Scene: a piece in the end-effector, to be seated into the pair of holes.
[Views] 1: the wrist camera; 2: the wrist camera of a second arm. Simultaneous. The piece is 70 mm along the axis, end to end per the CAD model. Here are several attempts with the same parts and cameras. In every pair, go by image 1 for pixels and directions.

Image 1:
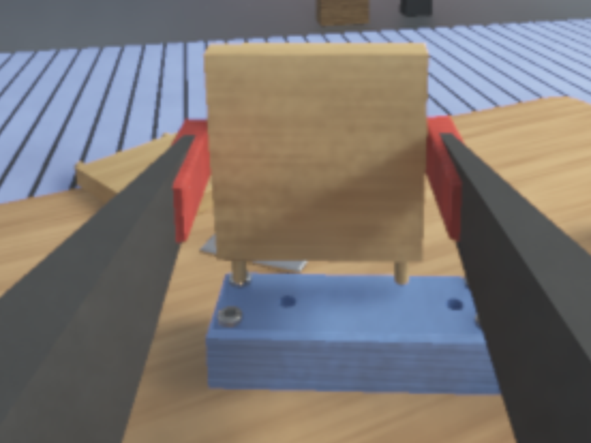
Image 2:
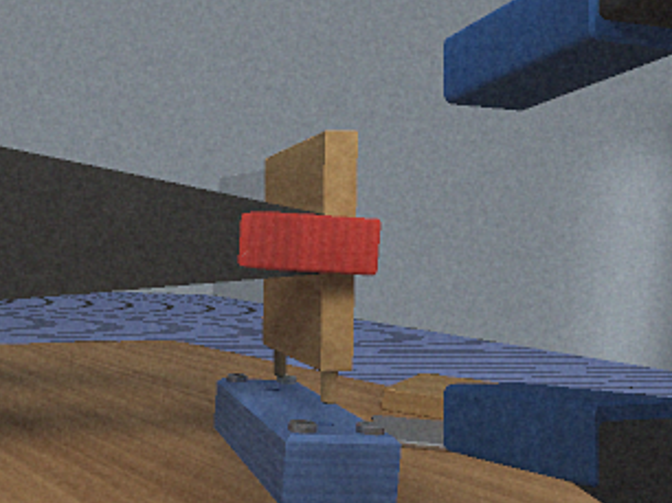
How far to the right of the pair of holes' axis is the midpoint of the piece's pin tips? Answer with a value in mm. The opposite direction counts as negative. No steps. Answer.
-14.1
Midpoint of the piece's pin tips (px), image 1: (320, 280)
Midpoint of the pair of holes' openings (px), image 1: (370, 303)
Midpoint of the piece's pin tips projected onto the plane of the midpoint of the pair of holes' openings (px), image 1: (320, 288)

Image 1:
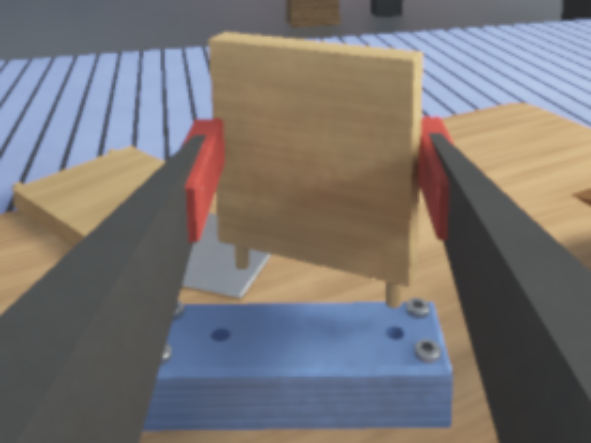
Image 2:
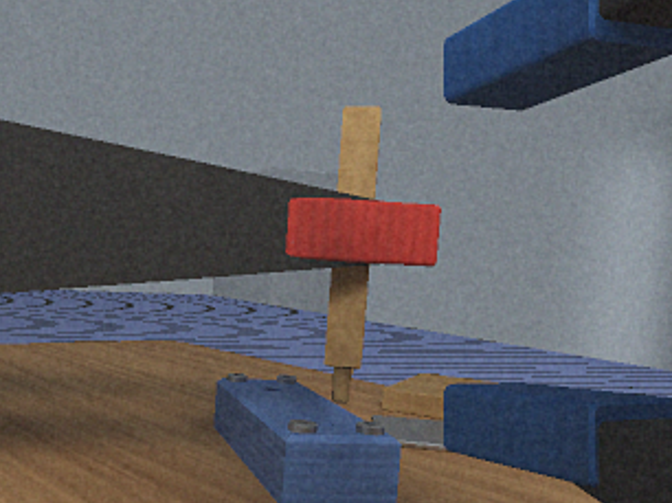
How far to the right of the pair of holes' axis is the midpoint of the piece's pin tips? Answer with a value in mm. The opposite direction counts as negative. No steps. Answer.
2.0
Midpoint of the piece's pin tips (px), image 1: (314, 285)
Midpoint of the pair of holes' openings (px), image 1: (307, 333)
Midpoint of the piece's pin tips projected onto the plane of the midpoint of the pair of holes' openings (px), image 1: (314, 302)
